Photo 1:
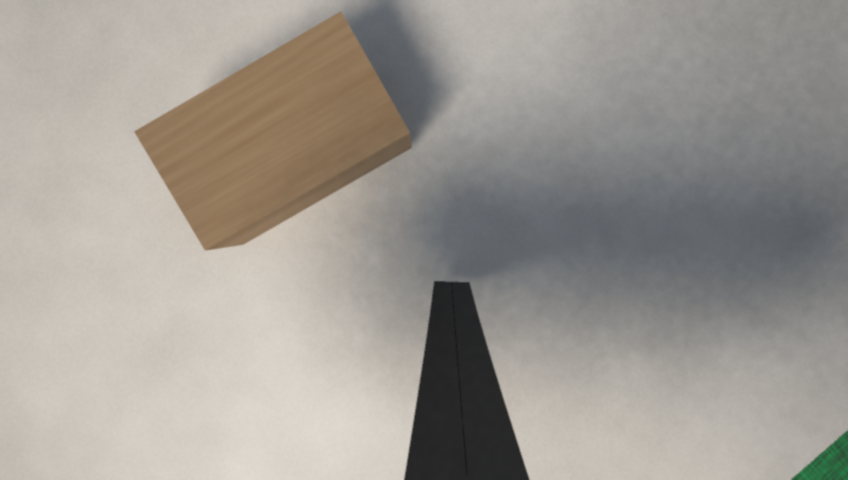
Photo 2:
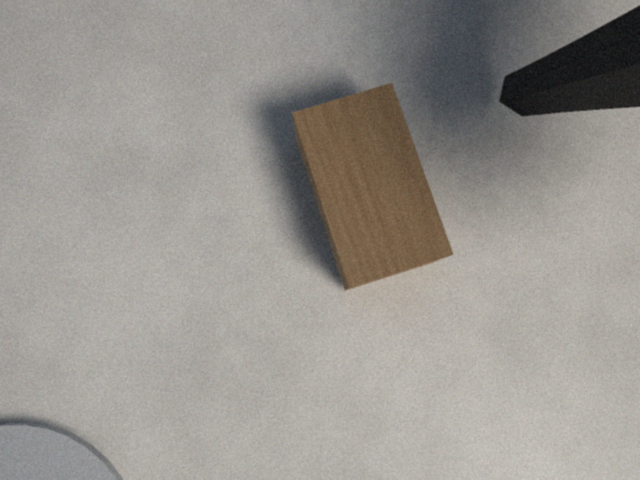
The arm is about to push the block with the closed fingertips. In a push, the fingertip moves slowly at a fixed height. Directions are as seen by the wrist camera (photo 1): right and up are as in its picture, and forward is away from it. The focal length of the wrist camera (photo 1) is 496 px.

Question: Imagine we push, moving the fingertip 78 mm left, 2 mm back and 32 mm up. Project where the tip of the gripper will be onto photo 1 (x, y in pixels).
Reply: (189, 187)

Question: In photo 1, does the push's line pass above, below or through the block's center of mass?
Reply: Below it

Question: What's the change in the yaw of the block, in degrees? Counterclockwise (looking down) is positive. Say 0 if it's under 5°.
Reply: -32
